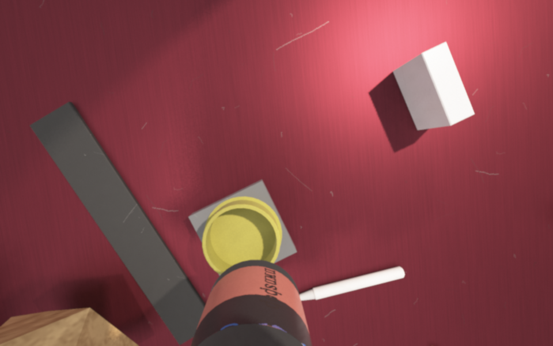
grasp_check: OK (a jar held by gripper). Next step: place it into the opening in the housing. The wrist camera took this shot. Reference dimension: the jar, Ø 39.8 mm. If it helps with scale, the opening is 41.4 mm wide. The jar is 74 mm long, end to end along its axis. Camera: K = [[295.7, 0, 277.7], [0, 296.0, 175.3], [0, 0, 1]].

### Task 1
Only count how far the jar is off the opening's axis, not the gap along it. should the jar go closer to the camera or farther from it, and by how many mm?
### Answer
closer to the camera, 11.7 mm
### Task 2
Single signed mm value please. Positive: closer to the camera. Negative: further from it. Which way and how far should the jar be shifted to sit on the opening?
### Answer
11.7
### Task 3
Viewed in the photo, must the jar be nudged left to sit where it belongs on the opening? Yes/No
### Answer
Yes
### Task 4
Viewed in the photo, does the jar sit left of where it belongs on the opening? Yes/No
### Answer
No
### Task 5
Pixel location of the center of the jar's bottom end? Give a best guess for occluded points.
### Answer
(254, 301)
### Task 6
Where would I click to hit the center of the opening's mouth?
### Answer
(241, 243)
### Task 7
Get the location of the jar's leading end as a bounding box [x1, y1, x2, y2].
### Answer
[214, 262, 294, 339]
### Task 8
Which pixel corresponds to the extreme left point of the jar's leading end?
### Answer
(214, 297)
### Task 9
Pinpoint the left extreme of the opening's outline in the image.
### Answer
(205, 238)
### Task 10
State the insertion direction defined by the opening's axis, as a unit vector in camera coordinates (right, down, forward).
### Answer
[-0.05, -0.08, 1.00]
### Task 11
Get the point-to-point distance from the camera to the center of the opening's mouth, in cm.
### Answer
17.8 cm
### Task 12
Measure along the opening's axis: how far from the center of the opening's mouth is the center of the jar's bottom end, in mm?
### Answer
43.2 mm
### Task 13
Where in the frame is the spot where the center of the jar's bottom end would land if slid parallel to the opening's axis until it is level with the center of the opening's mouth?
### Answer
(257, 264)
